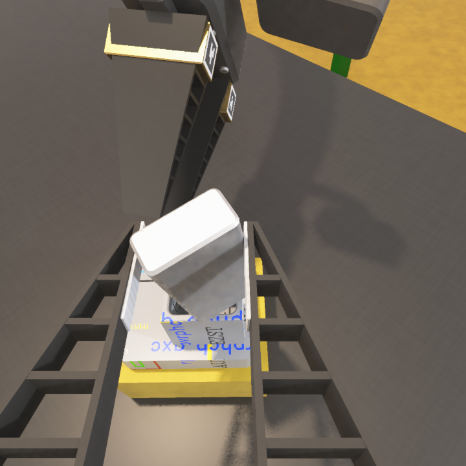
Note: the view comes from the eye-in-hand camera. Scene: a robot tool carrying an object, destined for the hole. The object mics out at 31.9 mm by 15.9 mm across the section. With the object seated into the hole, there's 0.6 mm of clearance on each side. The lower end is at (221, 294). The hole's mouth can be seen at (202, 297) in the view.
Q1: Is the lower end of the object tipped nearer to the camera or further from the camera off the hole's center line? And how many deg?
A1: further, 8 degrees
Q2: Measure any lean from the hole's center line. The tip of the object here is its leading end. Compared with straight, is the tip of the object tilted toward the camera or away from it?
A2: The tip is tilted 8° away from the camera.
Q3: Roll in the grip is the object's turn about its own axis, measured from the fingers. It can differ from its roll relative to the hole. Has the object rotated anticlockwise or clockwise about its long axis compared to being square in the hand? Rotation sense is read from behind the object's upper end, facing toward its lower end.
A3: anticlockwise
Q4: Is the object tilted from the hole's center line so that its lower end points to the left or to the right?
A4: right
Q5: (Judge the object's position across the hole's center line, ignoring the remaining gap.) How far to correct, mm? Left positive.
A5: 9.4 mm
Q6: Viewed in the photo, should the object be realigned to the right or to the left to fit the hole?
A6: Left
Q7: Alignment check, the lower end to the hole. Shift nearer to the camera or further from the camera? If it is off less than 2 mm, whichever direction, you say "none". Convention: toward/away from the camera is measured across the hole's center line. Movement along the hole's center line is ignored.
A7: further
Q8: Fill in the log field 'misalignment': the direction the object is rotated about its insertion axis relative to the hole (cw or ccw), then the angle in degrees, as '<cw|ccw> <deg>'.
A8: ccw 30
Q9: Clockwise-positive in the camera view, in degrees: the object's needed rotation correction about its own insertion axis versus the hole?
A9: 30°
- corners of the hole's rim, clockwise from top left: (170, 282), (235, 280), (235, 313), (167, 314)
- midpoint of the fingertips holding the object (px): (195, 229)
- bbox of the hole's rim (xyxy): [167, 280, 235, 314]
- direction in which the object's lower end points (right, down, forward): [0.14, 0.42, 0.90]
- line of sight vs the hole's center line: 26 degrees
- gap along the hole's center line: 5.9 mm
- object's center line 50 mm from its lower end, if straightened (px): (211, 234)
